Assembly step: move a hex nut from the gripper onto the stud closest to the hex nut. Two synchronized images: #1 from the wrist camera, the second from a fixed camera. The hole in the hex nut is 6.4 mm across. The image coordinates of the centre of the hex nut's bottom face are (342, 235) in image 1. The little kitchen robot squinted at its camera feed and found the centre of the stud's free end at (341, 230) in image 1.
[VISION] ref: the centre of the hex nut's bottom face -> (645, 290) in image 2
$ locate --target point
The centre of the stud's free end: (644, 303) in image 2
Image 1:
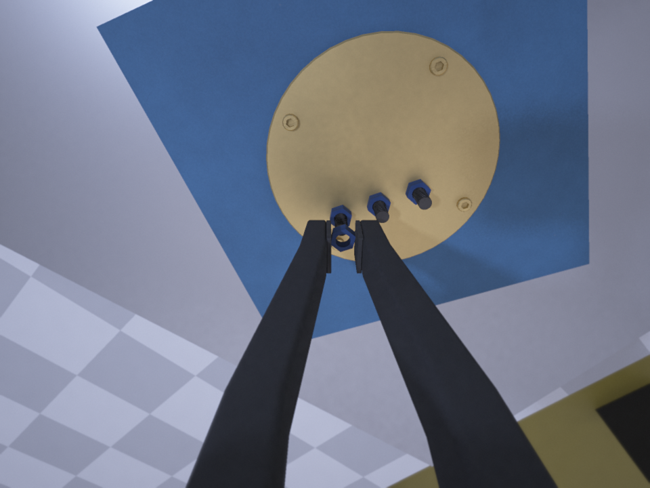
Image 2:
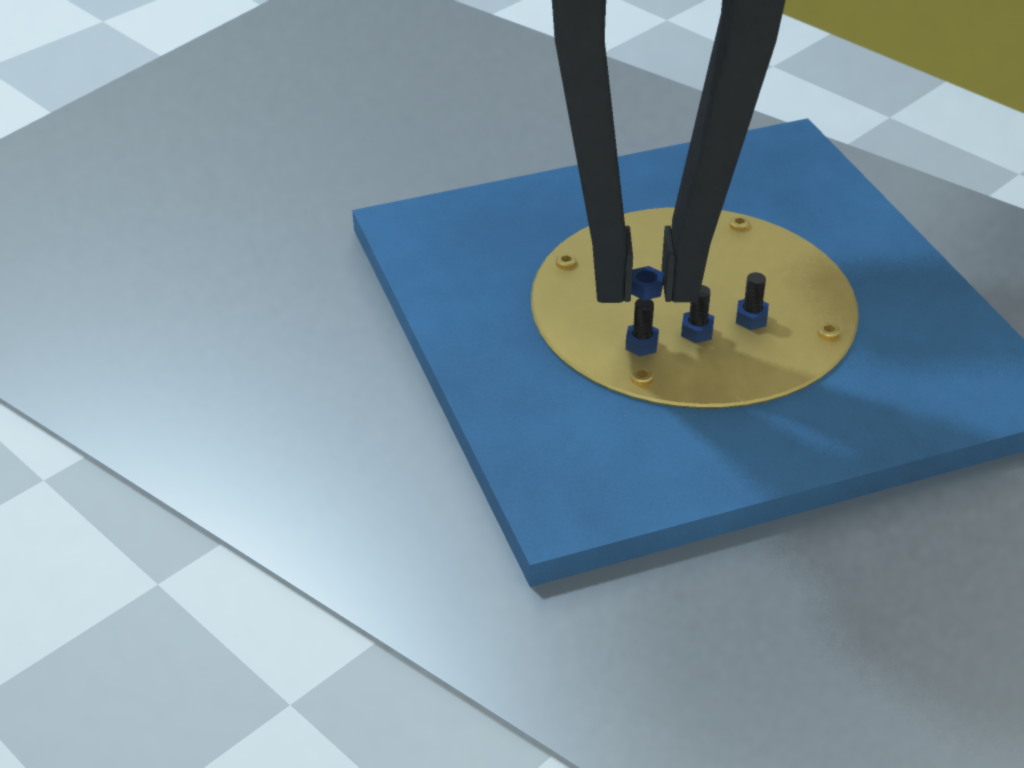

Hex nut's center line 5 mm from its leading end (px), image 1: (343, 240)
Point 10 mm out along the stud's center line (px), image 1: (342, 241)
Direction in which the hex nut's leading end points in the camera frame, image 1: [0.00, -0.48, 0.88]
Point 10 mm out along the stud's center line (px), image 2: (646, 276)
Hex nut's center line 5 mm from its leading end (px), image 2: (646, 276)
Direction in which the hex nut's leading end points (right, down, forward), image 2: [0.00, 0.76, 0.65]
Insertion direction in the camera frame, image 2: [0.00, 0.76, 0.65]
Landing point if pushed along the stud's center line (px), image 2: (645, 303)
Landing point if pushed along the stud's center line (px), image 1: (342, 230)
